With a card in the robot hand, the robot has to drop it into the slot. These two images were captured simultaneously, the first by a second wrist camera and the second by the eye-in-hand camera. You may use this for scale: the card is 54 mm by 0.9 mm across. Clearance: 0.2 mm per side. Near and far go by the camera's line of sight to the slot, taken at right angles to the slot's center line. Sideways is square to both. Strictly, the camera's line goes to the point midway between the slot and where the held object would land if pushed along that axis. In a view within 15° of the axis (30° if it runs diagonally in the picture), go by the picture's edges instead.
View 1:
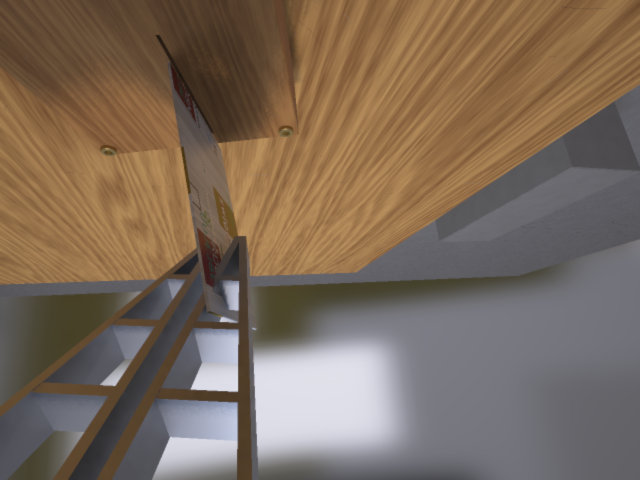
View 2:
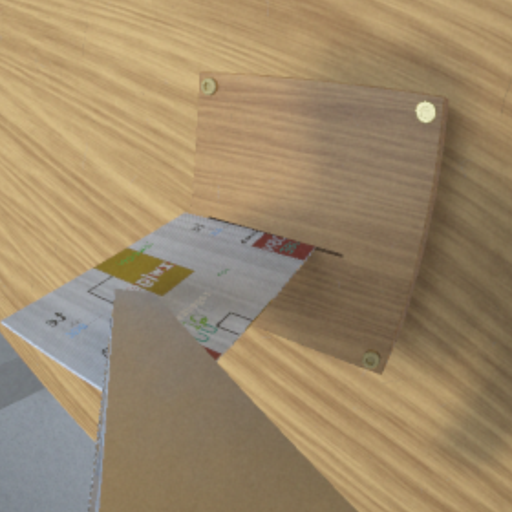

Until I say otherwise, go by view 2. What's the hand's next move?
Swing the card's tail end 8° toward the top of the picture and 5° nearer to the camera, pivoting on its tip. Move the card 6.2 mm toward the bottom of the picture and 7.2 mm nearer to the camera. Then push it straight in.
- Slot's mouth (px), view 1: [190, 93]
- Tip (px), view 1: [198, 112]
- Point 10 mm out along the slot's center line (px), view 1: [190, 115]
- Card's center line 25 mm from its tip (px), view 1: [208, 165]
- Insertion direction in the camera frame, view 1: [-0.09, -0.95, 0.30]
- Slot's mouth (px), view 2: [271, 235]
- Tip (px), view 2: [245, 229]
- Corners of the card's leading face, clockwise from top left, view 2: [187, 213], [312, 244], [311, 247], [187, 215]
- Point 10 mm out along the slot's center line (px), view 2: [258, 242]
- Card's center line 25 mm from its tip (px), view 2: [209, 258]
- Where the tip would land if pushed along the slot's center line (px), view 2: [248, 228]
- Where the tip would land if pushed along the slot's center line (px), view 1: [198, 109]
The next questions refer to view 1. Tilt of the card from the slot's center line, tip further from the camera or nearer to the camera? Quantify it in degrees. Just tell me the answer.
Further, 5°
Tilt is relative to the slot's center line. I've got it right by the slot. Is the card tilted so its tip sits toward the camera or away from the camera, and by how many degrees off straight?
Tip away from the camera, 5°
